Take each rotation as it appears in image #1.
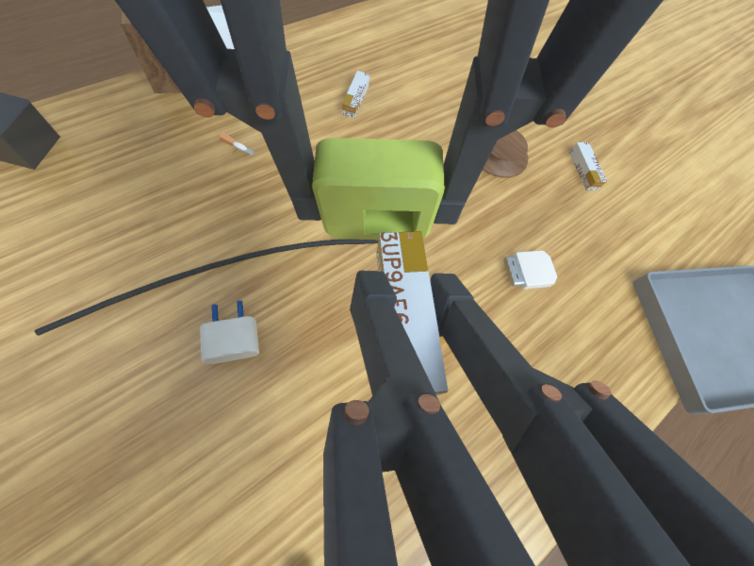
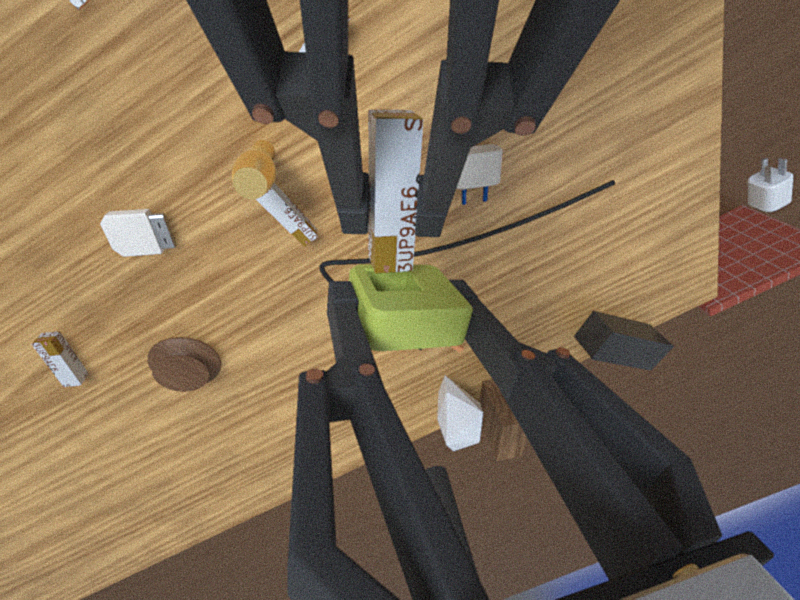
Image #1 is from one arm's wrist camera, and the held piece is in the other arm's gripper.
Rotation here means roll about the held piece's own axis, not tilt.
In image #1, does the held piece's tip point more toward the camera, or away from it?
Away

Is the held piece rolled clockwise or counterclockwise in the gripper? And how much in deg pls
Counterclockwise, 13°
